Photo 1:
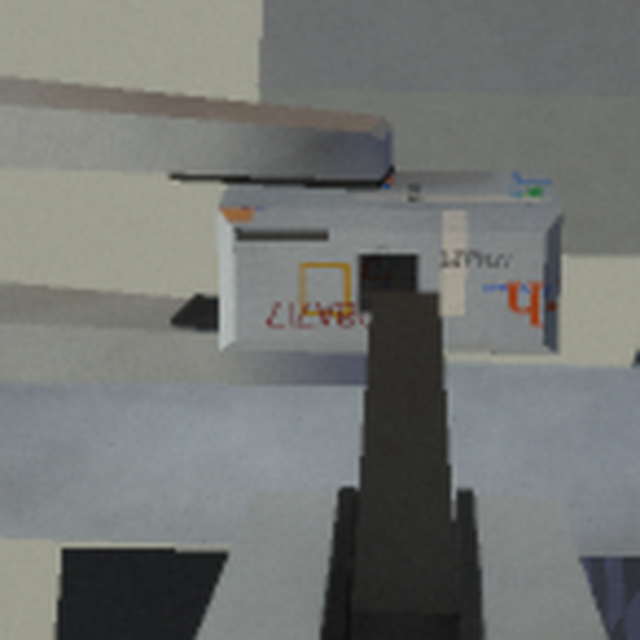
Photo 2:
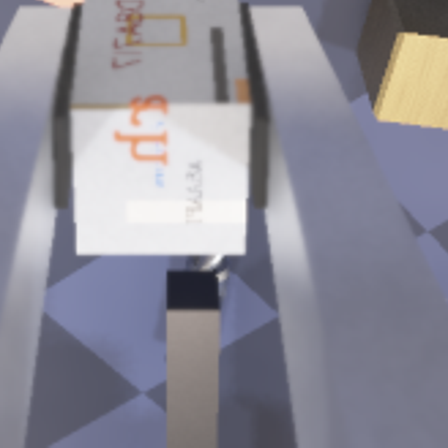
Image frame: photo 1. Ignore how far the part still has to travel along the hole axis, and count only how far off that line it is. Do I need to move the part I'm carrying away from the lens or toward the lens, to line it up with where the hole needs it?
I need to move it away from the lens.
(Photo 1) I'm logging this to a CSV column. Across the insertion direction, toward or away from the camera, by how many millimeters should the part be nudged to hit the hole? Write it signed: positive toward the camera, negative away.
-4.5
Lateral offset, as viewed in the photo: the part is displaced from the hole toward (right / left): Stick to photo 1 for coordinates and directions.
Right
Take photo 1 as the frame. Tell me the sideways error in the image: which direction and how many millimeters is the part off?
Right, 2.3 mm
